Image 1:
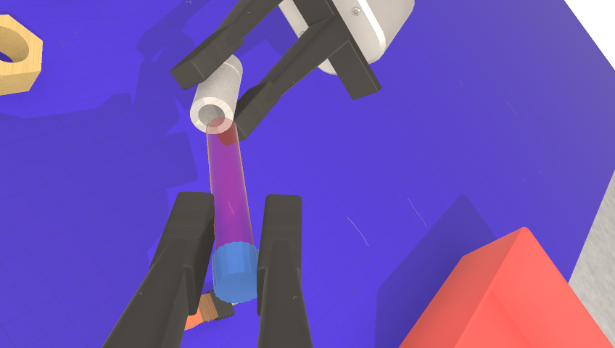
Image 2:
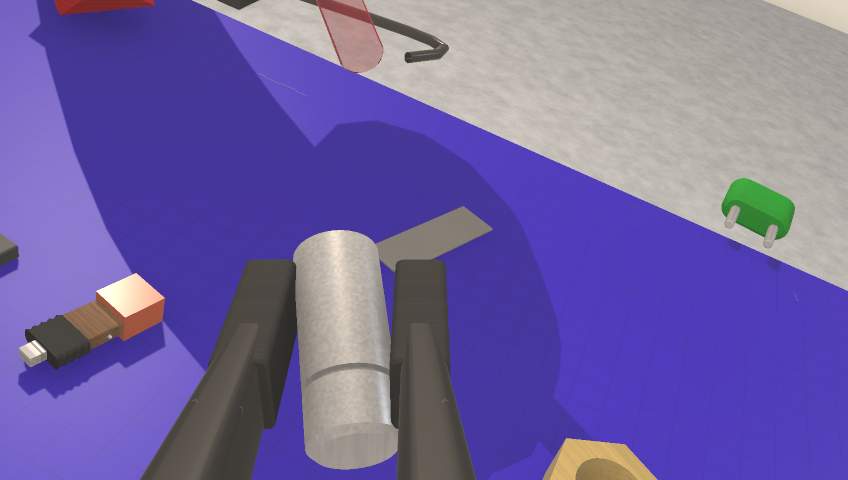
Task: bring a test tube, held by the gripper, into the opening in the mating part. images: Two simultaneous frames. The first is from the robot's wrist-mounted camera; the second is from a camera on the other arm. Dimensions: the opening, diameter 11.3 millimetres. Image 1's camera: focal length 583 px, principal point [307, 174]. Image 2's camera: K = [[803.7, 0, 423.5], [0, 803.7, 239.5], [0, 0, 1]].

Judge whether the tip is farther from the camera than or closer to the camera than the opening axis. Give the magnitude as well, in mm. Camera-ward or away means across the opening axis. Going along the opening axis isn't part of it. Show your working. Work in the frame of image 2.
Image 2: tip at [362, 57], opening at [335, 256]
Image 1: tip at [221, 128], opening at [211, 115]
Let g be the gap along the axis, d the offset away from image 2's camera, and s the offset to the right in image 2
s ≈ 11.5 mm
In image 2 it looks 44.7 mm out along the axis: 0.8 g - 0.6 d + 0.02 s = 44.7
In image 1 it looks 3.2 mm out along the axis: 0.54 g + 0.63 d - 0.56 s = 3.2
Solving: g = 40.8 mm, d = -19.7 mm
Answer: 19.7 mm closer

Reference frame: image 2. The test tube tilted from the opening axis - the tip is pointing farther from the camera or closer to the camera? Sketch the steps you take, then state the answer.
Tip at [362, 57]
10 mm back along its center line: [350, 28]
If it were straight, that would be at [358, 30]
The difference has a component of 3.7 px closer to the camera
At about 3.49 px/mm, that's 3.7 / 3.49 = 1.1 mm
Its back end leans asin(1.1 / 10) = 6° that way, so its tip points farther from the camera
Answer: farther

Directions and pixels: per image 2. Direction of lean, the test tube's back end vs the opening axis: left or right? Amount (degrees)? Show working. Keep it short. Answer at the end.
Tip at [362, 57]
10 mm back along its center line: [350, 28]
If it were straight, that would be at [358, 30]
The difference has a component of 7.4 px left
At about 4.24 px/mm, that's 7.4 / 4.24 = 1.7 mm
Its back end leans asin(1.7 / 10) = 10° that way, so its tip points right
Answer: 10° left
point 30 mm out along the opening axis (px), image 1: [201, 156]
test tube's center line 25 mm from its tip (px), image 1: [226, 176]
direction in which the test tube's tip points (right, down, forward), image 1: [-0.18, -0.66, 0.73]
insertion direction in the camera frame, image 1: [0.00, -0.60, 0.80]
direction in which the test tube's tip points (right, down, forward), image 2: [0.32, 0.81, -0.49]
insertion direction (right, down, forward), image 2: [0.15, 0.78, -0.61]
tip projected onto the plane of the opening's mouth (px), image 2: [383, 190]
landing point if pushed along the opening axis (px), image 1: [233, 73]

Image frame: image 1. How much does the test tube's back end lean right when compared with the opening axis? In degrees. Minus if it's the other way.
12

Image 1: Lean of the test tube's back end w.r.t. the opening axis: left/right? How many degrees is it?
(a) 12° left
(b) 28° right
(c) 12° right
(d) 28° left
c
